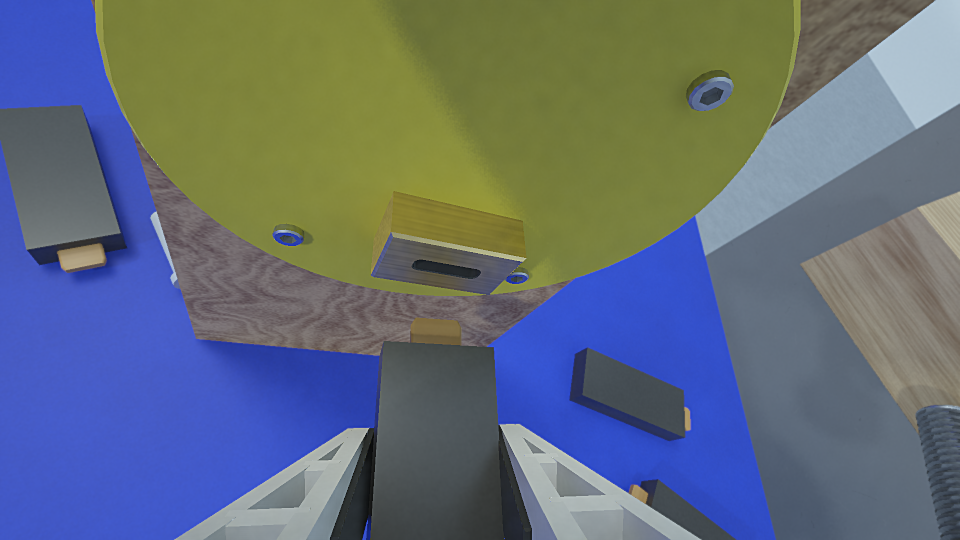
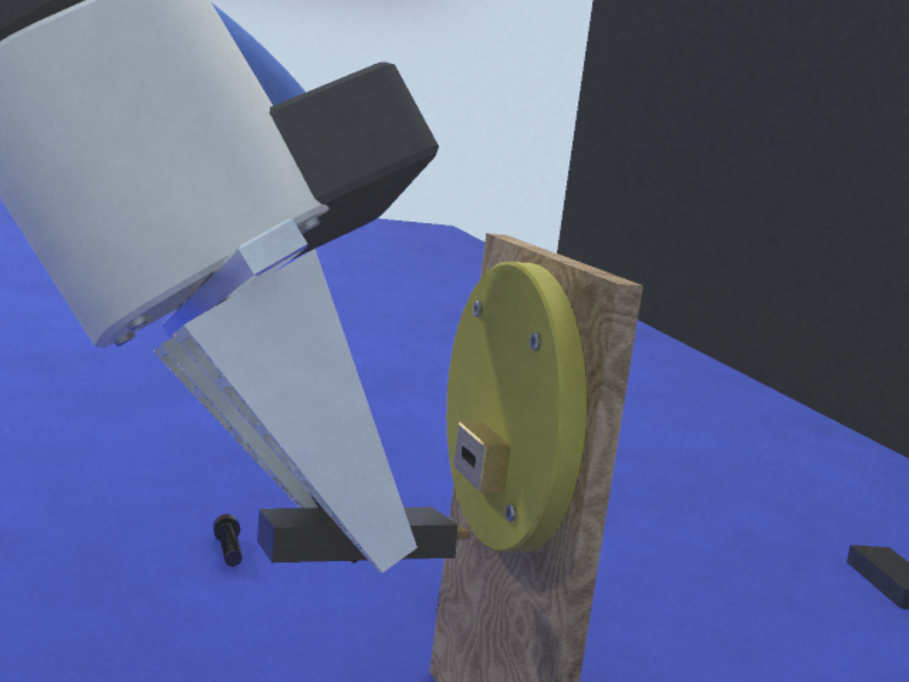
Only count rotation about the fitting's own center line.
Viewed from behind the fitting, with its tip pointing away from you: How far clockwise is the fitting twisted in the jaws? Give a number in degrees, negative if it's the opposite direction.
11.2
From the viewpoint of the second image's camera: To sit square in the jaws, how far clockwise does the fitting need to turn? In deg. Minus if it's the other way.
-11.2
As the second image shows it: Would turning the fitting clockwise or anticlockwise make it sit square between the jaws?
Anticlockwise
